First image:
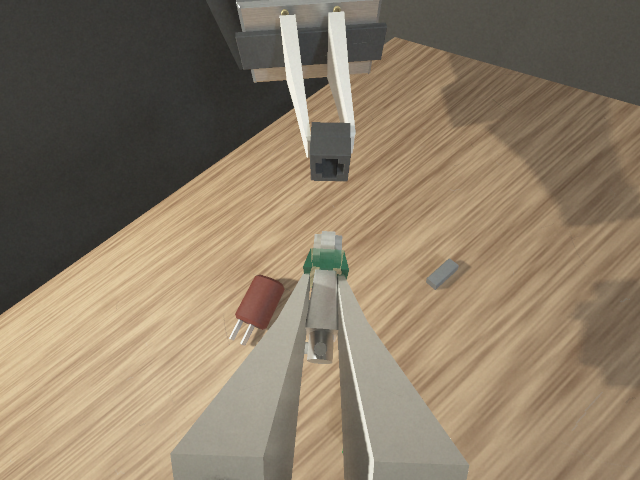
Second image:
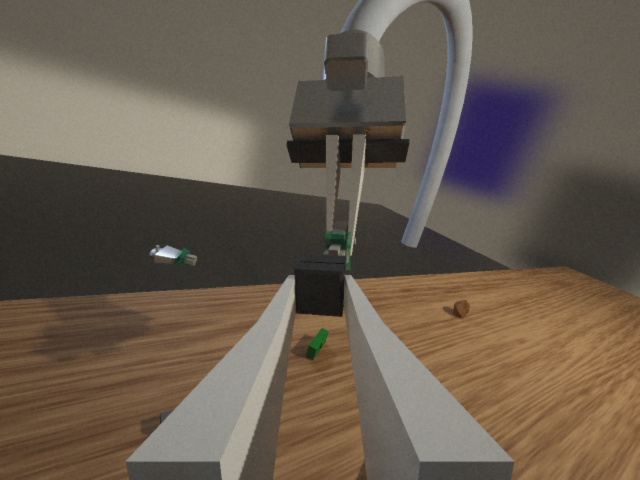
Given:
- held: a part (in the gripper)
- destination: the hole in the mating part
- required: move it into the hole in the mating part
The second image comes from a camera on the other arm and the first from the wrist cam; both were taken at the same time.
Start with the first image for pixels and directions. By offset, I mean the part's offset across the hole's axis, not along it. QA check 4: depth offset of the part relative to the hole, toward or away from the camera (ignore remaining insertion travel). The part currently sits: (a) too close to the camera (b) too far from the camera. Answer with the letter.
b
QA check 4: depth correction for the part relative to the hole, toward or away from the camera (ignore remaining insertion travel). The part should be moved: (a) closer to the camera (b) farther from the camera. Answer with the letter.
a
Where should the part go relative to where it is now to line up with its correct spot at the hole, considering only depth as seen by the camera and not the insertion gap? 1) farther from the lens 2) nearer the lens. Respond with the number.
2
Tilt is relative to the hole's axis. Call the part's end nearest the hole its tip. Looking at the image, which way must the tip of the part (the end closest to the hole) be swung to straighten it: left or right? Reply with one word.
left
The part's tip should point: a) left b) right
a
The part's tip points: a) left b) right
b
